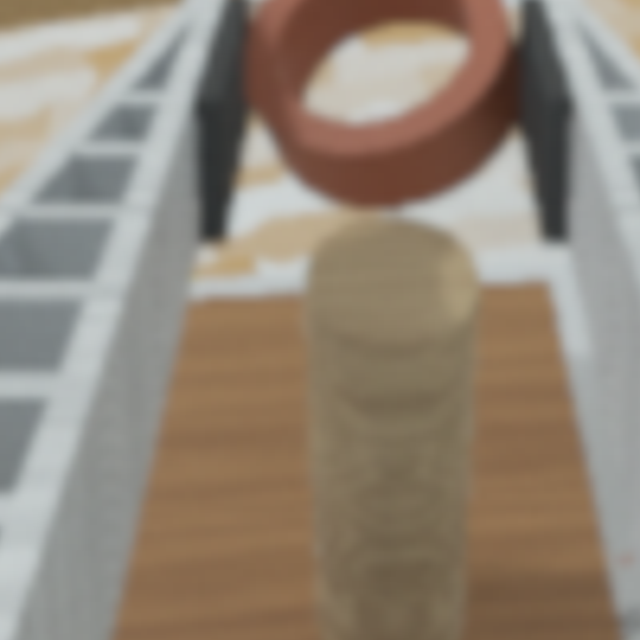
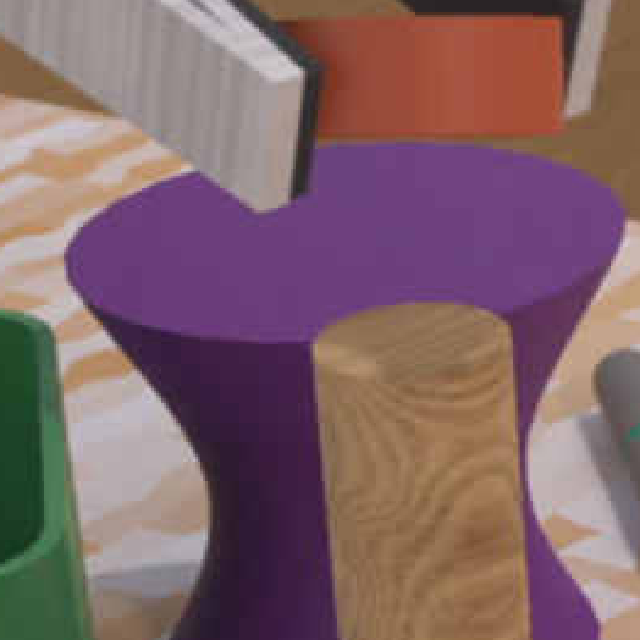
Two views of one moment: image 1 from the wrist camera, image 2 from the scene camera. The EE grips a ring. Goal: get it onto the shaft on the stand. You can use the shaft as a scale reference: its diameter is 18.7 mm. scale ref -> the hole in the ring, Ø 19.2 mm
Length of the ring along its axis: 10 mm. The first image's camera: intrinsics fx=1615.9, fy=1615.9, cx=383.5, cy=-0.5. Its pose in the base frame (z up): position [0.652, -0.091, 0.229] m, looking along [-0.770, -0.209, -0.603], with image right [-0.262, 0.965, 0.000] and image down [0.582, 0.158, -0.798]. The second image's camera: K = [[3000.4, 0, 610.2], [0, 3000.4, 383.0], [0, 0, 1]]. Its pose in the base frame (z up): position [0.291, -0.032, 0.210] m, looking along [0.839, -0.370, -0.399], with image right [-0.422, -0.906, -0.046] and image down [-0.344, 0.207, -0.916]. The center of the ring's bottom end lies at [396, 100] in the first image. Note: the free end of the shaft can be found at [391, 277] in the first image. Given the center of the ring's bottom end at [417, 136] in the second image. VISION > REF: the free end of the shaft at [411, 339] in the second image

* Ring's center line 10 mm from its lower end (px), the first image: [373, 40]
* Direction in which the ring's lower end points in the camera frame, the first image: [0.22, 0.63, 0.75]
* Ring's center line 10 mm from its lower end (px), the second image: [415, 25]
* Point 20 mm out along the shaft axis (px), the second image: [395, 138]
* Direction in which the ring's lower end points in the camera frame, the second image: [0.01, 1.00, 0.09]
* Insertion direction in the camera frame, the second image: [0.05, 0.92, 0.40]
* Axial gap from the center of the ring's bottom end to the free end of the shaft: 21.2 mm
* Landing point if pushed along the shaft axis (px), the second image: [434, 352]
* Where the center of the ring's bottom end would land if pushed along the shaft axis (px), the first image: [395, 249]
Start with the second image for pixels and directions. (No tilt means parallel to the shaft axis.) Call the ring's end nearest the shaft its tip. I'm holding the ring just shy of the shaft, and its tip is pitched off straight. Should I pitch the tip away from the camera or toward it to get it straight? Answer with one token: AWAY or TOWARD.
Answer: AWAY
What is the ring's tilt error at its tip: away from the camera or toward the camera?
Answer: The tip is off by 18° toward the camera.
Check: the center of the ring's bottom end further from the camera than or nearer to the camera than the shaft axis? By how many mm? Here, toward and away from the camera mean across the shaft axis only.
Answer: Nearer, 3.6 mm
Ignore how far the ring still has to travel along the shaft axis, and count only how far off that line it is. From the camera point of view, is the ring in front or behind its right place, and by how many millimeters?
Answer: In front, 3.6 mm
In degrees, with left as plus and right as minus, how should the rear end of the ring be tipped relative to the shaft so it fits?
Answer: +3°
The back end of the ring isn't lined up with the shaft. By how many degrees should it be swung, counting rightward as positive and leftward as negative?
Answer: -3°
